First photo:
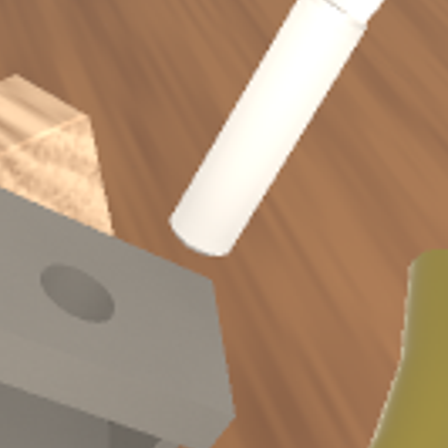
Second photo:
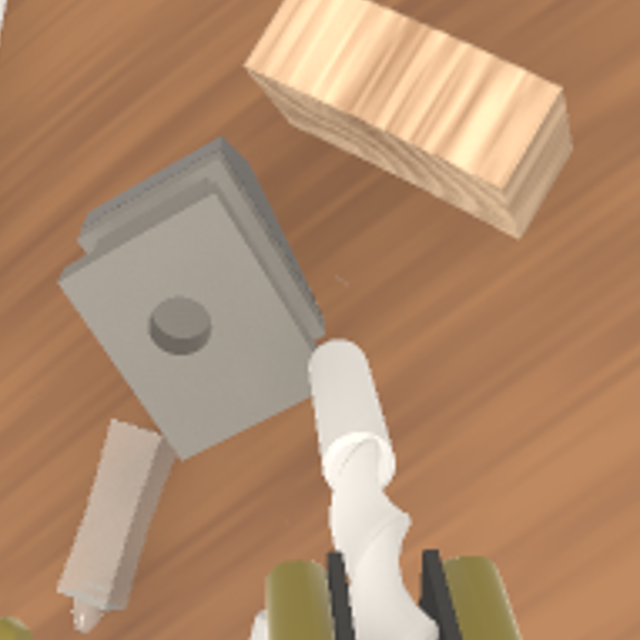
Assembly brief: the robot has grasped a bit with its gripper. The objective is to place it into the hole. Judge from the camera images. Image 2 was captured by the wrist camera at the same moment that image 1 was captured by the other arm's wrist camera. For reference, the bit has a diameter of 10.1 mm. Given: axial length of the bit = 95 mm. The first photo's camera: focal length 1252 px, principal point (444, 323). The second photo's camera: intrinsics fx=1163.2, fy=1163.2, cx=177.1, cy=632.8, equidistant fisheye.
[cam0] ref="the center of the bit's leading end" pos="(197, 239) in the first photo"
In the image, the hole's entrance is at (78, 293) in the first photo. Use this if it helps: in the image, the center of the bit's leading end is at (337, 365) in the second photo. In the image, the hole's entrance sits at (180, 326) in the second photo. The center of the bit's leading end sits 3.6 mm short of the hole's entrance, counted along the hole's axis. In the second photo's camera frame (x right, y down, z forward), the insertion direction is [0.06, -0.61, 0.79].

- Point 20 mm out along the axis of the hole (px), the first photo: (155, 182)
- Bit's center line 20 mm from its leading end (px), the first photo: (260, 133)
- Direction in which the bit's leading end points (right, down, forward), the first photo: [-0.54, 0.75, 0.38]
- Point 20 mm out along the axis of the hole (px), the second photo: (172, 374)
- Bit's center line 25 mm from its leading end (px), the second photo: (349, 420)
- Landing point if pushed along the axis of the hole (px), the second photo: (336, 357)
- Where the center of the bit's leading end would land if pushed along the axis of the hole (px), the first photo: (184, 256)
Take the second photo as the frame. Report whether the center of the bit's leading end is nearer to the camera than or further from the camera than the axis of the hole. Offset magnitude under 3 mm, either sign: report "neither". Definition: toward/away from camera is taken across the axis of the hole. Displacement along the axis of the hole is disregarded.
Further
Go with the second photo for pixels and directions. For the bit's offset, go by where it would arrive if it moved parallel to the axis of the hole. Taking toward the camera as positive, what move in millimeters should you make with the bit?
5.7 mm
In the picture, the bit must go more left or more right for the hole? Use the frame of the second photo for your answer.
More left
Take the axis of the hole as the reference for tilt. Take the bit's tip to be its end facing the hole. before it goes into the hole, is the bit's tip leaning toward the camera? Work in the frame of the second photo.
no
